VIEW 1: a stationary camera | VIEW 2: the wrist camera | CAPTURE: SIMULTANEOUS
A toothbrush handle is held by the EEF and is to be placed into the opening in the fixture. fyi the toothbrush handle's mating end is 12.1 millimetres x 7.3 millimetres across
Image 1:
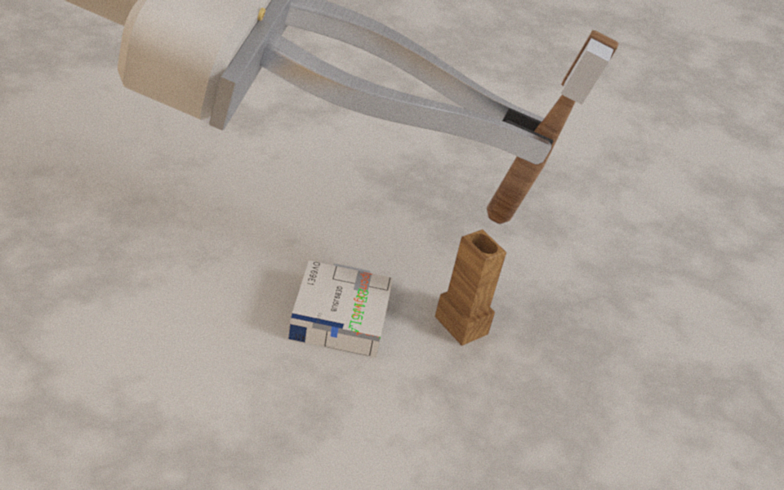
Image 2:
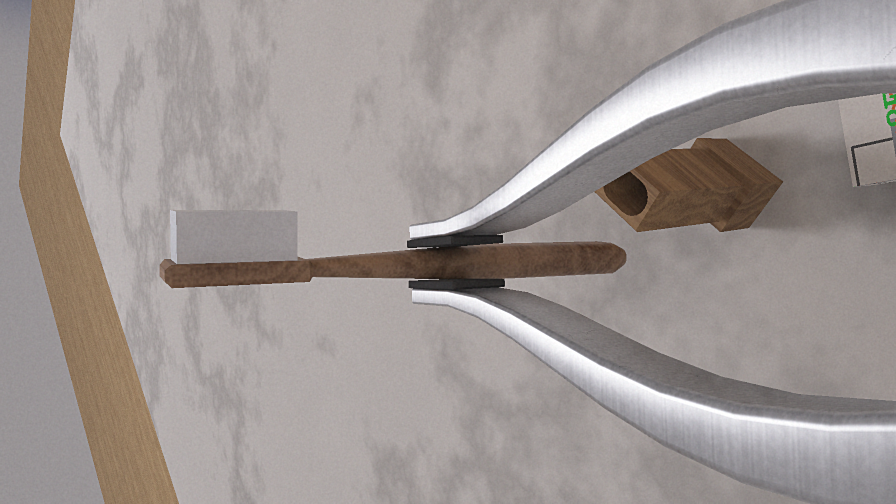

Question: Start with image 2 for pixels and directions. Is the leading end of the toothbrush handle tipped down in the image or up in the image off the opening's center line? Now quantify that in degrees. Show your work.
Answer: Leading end at [616, 256]
50 mm back along its center line: [427, 263]
If it were straight, that would be at [455, 282]
The difference has a component of 19.9 px up in the image
At about 4.94 px/mm, that's 19.9 / 4.94 = 4.0 mm
Its back end leans asin(4.0 / 50) = 5° that way, so its leading end points down in the image
Final answer: Down, 5 degrees
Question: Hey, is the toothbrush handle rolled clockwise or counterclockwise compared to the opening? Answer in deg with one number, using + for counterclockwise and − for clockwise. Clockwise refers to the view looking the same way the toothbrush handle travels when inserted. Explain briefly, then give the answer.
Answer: Across its leading end, its midline runs from [616, 265] to [616, 247]
Matched to the opening, that would run from [612, 263] to [620, 249]
So it's rolled about 36° counterclockwise
Final answer: 36
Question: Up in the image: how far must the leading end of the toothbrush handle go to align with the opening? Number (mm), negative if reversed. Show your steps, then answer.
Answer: Leading end at [616, 256], opening at [624, 190]
Gap along the axis ≈ 2.6 mm
Pushed straight in, it lands at [623, 255]
Its miss has a component of 64.3 px down in the image
Scale that way ≈ 4.16 px/mm
Offset = 64.3 / 4.16 = 15.5 mm
Final answer: 15.5
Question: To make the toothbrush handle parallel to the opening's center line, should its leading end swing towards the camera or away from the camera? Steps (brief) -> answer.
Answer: Leading end at [616, 256]
50 mm back along its center line: [427, 263]
If it were straight, that would be at [455, 282]
The difference has a component of 30.1 px away from the camera
At about 3.03 px/mm, that's 30.1 / 3.03 = 9.9 mm
Its back end leans asin(9.9 / 50) = 11° that way, so its leading end points towards the camera
Final answer: Away
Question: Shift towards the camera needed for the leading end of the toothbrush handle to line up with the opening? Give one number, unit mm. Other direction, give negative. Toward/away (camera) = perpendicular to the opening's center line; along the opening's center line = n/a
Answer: 2.6
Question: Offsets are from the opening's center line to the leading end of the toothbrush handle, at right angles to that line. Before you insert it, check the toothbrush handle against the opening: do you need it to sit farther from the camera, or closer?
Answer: Closer
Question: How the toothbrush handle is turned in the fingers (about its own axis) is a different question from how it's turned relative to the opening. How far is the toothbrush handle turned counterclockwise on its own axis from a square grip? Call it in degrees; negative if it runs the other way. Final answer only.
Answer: -6
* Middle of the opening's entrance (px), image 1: [484, 243]
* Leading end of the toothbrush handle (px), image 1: [495, 218]
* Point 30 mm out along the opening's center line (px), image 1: [499, 188]
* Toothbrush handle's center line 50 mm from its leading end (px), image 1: [544, 138]
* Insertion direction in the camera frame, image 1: [-0.15, 0.75, 0.65]
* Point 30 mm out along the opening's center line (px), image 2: [536, 196]
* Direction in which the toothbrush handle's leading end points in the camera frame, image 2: [0.89, -0.03, 0.45]
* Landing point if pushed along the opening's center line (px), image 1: [494, 223]
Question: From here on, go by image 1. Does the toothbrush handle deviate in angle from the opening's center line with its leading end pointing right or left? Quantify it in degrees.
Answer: Left, 12 degrees
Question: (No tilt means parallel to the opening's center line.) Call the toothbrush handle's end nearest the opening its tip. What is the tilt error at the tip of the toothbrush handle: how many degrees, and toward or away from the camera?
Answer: 4° away from the camera
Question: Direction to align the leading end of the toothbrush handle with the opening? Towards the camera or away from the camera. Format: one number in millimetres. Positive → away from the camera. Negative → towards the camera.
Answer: -15.6
